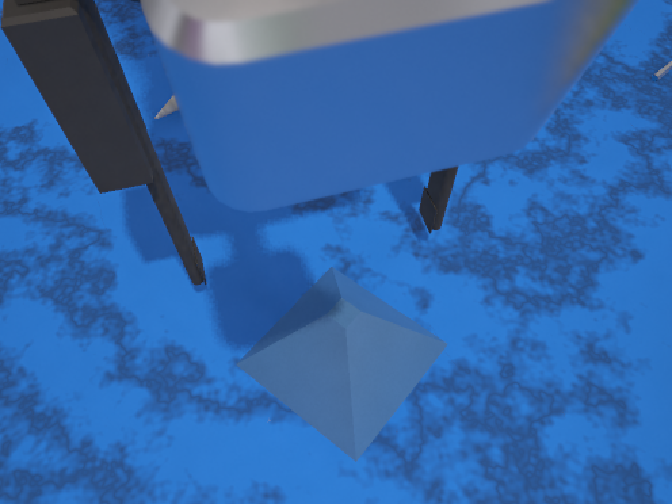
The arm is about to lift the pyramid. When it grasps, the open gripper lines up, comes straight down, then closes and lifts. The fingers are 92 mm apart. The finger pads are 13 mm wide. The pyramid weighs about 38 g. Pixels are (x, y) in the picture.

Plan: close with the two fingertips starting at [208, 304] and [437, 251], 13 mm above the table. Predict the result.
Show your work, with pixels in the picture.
Way in: clear.
The fingers overlap it by 5 mm from their tips.
They meet a corner or a slope.
That's too steep for friction to hold.
Answer: It slips out of the fingers as they lift.
